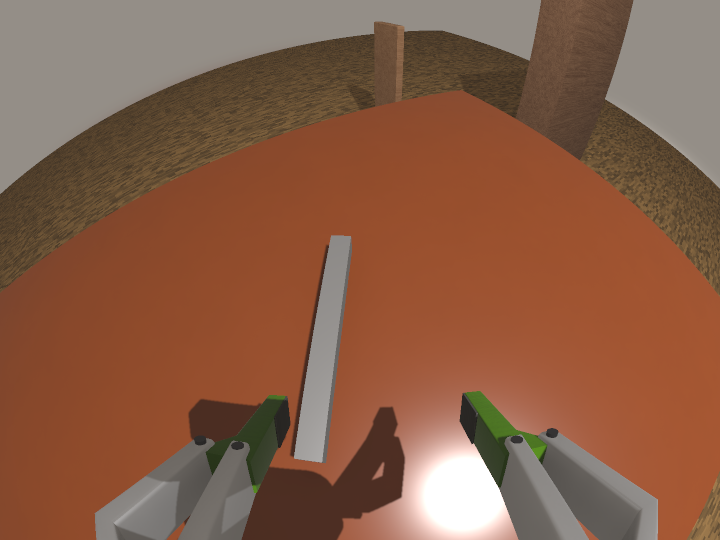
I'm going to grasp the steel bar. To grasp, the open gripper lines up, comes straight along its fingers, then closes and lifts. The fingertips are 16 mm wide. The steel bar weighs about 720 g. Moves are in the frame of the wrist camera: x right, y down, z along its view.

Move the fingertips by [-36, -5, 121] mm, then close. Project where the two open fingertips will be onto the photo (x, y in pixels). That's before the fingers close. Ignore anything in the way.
[278, 342] and [375, 343]

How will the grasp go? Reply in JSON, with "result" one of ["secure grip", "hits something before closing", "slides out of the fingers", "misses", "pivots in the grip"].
{"result": "secure grip"}
